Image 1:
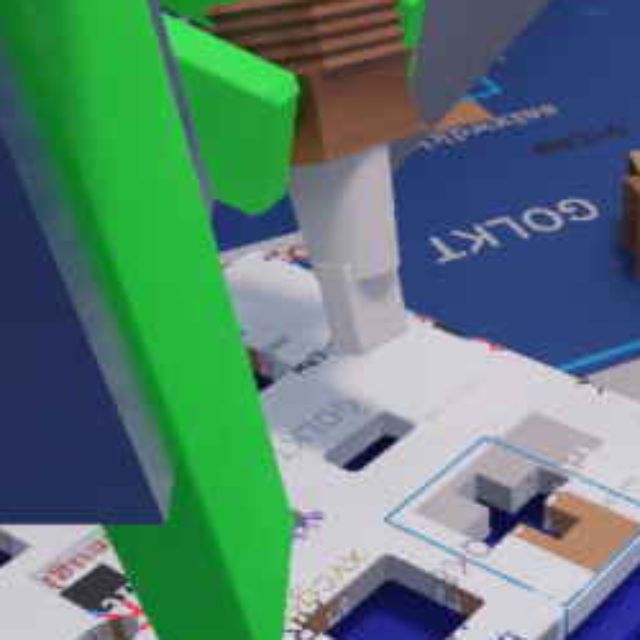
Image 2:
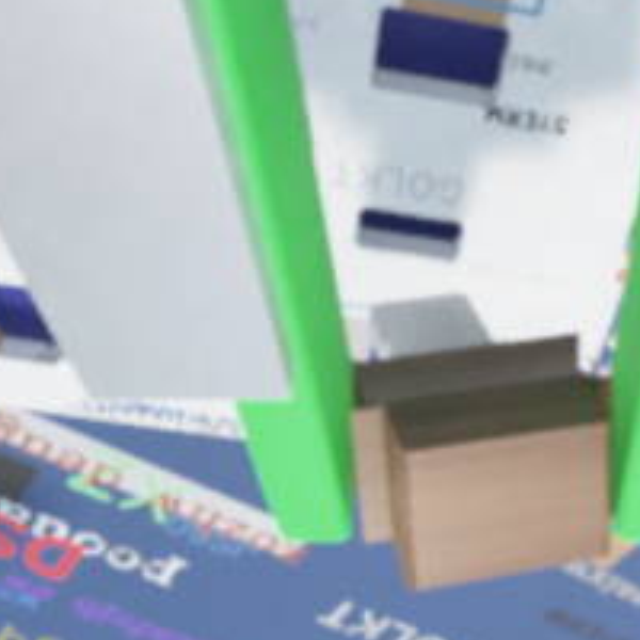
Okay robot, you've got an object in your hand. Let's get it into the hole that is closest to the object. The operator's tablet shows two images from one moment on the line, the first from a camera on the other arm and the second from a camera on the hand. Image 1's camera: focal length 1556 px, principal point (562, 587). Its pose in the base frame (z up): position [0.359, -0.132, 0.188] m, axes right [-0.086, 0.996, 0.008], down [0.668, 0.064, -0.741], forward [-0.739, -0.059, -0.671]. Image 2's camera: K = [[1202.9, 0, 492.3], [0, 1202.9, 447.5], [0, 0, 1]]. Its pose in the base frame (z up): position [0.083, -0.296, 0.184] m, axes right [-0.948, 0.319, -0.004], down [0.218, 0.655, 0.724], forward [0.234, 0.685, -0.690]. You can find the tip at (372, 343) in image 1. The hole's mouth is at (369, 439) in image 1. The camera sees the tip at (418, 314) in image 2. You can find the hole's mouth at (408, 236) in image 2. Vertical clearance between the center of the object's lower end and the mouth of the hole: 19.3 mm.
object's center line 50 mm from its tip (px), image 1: (312, 43)
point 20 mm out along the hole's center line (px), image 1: (360, 346)
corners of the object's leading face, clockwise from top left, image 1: (335, 356), (380, 332), (408, 331), (363, 355)
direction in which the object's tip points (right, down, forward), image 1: [0.15, 0.91, 0.38]
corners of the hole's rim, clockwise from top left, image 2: (358, 207), (466, 225), (457, 264), (352, 247)
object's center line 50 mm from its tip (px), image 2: (494, 473)
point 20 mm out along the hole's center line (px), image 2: (402, 313)
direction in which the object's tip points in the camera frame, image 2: [-0.24, -0.48, 0.84]
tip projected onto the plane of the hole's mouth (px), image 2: (423, 240)
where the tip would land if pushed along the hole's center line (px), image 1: (380, 433)

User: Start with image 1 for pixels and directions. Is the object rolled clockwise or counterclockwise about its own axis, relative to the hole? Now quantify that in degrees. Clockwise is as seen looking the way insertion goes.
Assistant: counterclockwise, 11°

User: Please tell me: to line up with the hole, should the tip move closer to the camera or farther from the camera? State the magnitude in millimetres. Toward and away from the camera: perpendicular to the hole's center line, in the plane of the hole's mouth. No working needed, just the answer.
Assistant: closer, 1.6 mm

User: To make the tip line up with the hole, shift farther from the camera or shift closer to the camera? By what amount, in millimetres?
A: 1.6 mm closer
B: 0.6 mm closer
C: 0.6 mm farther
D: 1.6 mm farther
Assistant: A

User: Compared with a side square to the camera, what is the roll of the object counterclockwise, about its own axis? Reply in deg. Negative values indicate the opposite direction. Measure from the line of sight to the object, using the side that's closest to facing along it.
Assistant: -34

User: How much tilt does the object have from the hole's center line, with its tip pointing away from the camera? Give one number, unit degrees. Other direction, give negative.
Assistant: -21

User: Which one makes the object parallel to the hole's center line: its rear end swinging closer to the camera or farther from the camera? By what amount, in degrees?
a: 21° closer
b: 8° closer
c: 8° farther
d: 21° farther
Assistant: a
